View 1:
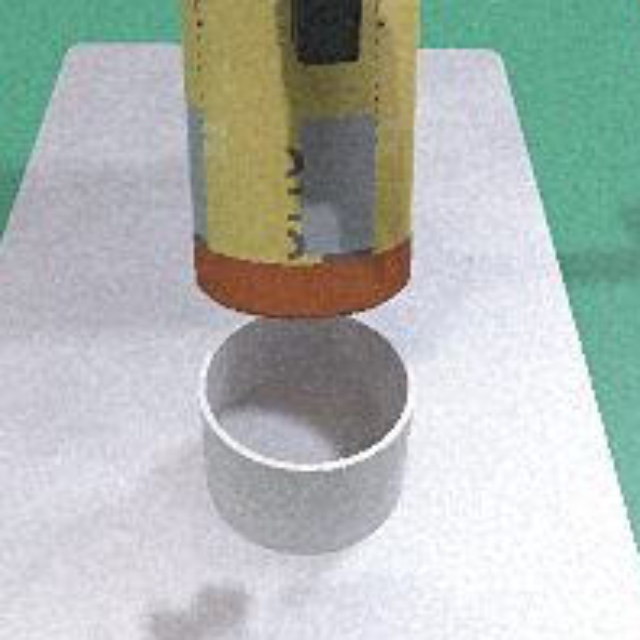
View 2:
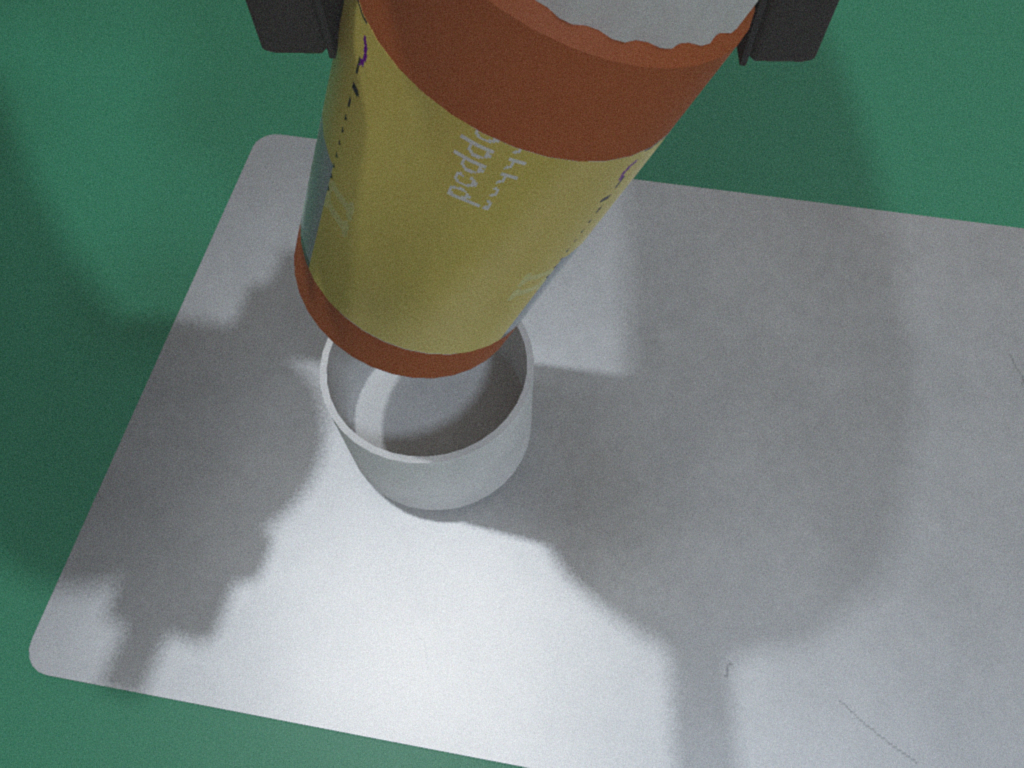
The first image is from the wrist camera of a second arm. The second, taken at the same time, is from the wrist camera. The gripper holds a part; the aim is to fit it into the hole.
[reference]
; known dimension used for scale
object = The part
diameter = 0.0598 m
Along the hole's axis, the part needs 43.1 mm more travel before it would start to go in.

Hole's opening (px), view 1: (307, 381)
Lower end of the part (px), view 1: (303, 278)
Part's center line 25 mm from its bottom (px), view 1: (301, 192)
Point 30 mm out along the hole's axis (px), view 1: (308, 311)
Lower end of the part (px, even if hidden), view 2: (410, 277)
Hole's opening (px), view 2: (427, 363)
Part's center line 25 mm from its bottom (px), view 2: (436, 222)
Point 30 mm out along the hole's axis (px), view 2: (415, 310)
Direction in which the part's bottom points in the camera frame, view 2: [-0.36, 0.40, 0.84]
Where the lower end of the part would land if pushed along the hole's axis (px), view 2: (427, 358)
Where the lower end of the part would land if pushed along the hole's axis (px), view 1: (301, 381)

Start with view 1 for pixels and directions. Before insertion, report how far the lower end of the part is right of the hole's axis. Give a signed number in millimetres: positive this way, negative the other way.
-1.7

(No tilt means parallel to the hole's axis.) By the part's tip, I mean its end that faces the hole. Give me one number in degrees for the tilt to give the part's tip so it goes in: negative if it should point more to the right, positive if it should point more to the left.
+2°

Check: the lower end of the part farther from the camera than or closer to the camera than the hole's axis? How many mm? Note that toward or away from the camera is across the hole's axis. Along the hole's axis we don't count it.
0.3 mm closer

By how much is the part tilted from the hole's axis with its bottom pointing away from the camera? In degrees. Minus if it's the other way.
-21

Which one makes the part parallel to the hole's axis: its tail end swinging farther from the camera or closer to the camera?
Closer
